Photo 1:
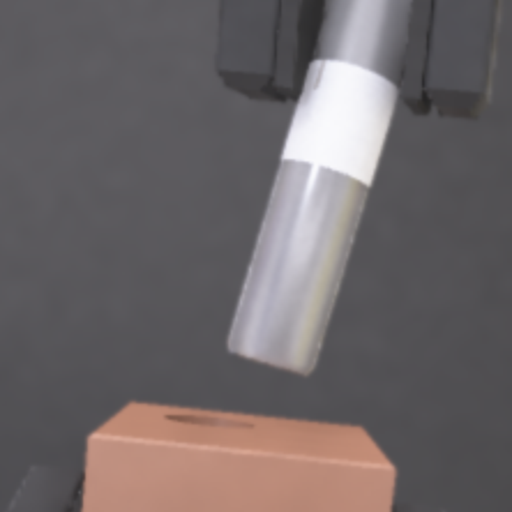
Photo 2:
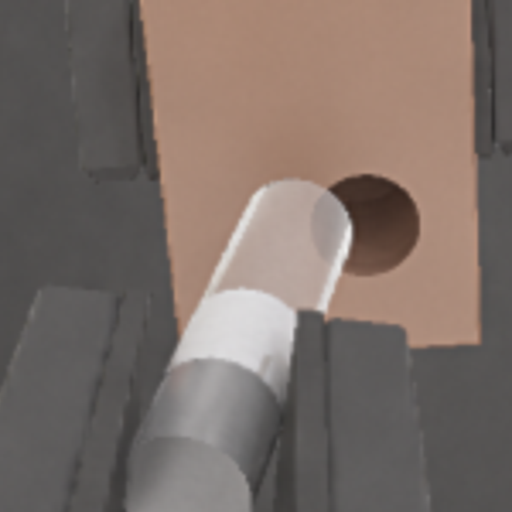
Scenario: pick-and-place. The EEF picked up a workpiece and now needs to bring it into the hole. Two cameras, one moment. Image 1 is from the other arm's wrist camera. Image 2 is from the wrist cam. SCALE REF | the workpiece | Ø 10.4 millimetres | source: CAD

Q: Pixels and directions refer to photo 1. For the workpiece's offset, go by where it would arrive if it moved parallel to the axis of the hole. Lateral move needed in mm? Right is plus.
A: -6.2 mm
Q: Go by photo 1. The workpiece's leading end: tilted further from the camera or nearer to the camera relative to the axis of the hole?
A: Nearer
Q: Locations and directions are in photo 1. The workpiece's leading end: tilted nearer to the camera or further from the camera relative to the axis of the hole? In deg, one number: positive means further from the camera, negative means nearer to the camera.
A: -4
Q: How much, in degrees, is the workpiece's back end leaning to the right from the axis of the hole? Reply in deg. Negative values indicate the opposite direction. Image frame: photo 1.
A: 11
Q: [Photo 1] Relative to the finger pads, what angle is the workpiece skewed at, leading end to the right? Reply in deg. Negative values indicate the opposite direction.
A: -10
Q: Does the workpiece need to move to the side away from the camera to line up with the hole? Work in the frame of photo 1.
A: Yes
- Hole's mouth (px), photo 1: [209, 421]
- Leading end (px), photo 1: [268, 363]
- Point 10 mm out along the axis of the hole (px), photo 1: [217, 337]
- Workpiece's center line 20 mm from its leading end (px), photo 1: [319, 195]
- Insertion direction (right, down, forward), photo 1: [-0.11, 0.98, 0.18]
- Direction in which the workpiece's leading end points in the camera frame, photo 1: [-0.29, 0.95, 0.10]
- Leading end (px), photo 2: [299, 224]
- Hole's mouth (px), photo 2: [365, 226]
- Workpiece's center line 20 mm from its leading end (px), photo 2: [254, 329]
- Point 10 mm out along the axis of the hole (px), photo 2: [367, 267]
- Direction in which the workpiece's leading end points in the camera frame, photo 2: [0.21, -0.52, 0.83]
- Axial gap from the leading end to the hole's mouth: 7.8 mm
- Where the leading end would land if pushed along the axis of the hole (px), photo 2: [300, 193]
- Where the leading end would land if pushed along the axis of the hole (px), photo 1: [261, 430]
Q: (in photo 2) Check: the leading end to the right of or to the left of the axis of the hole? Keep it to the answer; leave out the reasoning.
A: Left
